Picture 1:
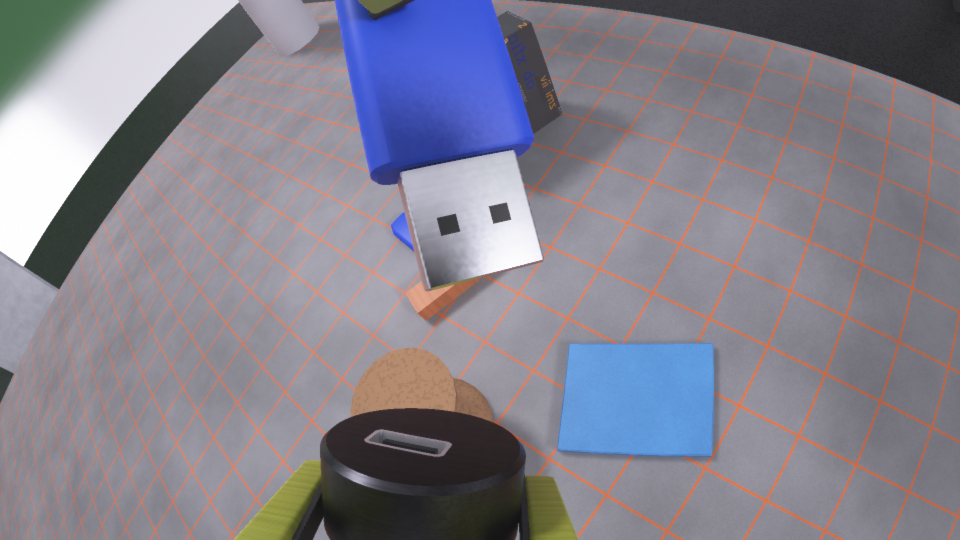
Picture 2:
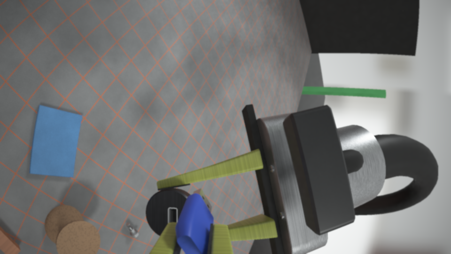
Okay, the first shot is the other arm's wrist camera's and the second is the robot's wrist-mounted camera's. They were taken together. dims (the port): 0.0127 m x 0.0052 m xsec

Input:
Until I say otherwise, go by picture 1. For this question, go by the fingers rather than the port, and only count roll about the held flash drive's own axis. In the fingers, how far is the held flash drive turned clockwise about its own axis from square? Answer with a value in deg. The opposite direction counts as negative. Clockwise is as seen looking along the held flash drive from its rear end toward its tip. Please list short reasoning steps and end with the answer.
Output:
Across its tip, its midline runs from [426, 291] to [538, 263]
Square in the fingers, that would run from [429, 291] to [541, 262]
So it's rolled about 27° counterclockwise
Answer: -27
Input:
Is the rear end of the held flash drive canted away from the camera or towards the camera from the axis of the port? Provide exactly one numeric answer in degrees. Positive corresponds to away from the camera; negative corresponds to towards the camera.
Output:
5
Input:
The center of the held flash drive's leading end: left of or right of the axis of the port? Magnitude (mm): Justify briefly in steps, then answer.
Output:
Tip at [484, 277], port at [408, 442]
Gap along the axis ≈ 30.2 mm
Pushed straight in, it lands at [466, 536]
Its miss has a component of 60.1 px right
Scale that way ≈ 7.1 px/mm
Offset = 60.1 / 7.1 = 8.5 mm
Answer: 8.5 mm right
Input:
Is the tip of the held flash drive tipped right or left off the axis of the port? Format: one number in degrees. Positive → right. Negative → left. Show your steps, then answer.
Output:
Tip at [484, 277]
30 mm back along its center line: [417, 18]
If it were straight, that would be at [501, 2]
The difference has a component of 83.2 px left
At about 9.04 px/mm, that's 83.2 / 9.04 = 9.2 mm
Its rear end leans asin(9.2 / 30) = 18° that way, so its tip points right
Answer: 18
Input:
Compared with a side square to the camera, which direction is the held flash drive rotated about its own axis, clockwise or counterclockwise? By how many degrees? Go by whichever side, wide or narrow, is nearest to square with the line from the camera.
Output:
14° counterclockwise
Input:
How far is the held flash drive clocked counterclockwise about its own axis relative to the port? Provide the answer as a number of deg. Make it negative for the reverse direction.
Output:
27
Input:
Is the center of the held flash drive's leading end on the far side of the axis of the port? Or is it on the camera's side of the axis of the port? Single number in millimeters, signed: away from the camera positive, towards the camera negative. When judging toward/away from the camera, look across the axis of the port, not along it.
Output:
-27.3
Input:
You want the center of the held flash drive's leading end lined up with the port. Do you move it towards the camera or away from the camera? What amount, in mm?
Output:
27.3 mm away
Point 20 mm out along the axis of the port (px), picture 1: [412, 326]
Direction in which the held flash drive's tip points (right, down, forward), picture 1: [0.25, 0.97, -0.01]
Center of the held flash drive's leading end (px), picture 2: [202, 199]
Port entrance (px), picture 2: [172, 217]
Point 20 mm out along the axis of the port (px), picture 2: [164, 223]
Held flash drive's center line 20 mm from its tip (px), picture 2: [198, 217]
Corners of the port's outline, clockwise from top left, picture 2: [169, 208], [176, 208], [176, 227], [169, 226]
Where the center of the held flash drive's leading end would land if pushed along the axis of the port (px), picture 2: [207, 195]
